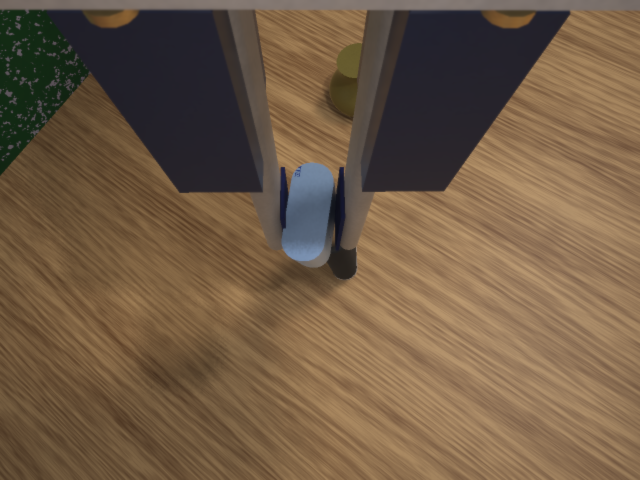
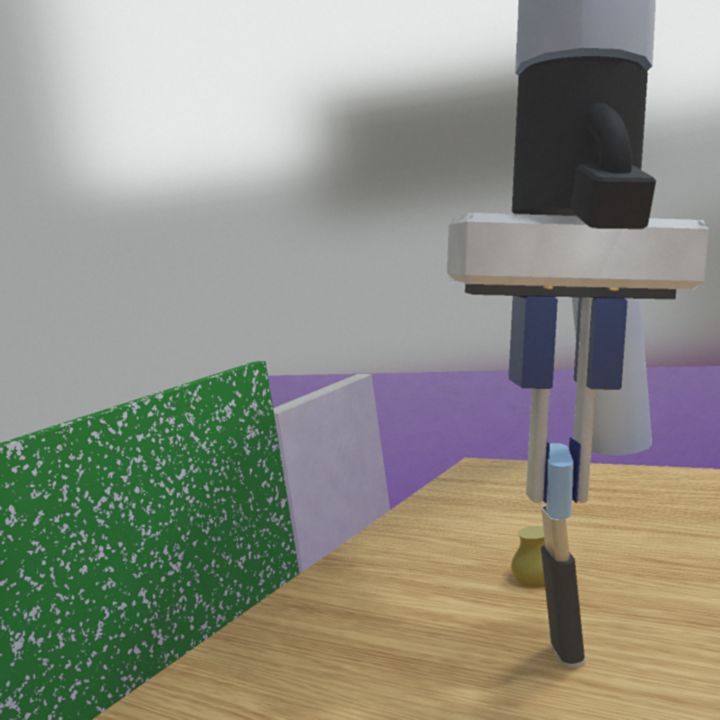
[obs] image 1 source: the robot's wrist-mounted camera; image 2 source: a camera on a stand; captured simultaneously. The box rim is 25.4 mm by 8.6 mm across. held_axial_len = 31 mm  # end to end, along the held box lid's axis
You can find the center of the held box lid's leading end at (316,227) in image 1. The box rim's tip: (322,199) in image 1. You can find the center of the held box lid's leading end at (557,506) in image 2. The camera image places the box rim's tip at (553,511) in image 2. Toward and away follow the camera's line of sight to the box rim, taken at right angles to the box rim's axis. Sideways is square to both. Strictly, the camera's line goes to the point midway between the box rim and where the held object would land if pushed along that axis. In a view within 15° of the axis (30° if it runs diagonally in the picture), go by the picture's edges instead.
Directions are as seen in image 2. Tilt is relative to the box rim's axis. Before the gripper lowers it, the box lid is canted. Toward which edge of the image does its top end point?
Right
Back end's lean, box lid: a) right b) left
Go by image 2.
a
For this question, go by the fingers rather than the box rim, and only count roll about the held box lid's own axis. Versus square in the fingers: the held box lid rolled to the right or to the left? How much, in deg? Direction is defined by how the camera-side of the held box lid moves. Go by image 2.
Left, 9 degrees
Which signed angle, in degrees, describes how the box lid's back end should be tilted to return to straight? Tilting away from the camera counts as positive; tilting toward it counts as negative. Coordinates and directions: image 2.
+8°
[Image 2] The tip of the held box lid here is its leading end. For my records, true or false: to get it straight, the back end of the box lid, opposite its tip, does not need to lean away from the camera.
False
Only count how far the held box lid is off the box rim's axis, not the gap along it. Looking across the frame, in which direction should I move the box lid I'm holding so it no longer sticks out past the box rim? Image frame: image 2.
To the left.
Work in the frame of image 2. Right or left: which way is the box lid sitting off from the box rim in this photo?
right
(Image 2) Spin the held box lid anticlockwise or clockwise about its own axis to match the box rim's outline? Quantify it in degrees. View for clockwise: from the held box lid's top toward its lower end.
Anticlockwise, 10 degrees
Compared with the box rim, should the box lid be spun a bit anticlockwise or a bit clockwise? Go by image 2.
anticlockwise
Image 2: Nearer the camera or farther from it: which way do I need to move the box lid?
Farther from it.
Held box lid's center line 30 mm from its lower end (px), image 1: (308,212)
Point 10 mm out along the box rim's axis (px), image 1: (318,189)
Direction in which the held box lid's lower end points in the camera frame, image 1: [0.08, 0.12, 0.99]
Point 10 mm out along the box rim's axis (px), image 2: (551,495)
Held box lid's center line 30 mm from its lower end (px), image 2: (558,456)
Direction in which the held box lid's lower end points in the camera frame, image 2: [0.05, 0.95, 0.31]
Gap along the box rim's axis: 8 mm
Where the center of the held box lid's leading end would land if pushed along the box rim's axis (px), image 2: (558,520)
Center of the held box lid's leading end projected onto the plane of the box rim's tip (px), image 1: (320,233)
